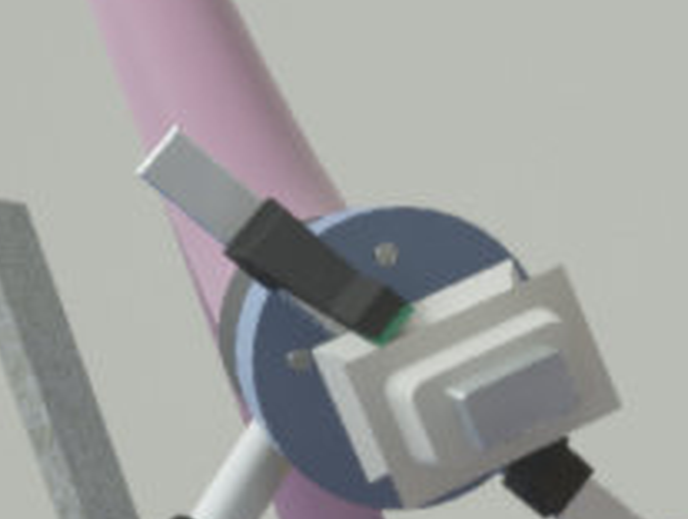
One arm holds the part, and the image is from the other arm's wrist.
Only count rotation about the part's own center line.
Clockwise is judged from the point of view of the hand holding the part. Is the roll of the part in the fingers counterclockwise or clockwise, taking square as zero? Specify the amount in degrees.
26° counterclockwise
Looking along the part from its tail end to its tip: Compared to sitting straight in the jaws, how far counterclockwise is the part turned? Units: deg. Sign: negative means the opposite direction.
26
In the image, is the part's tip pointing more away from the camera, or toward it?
Toward
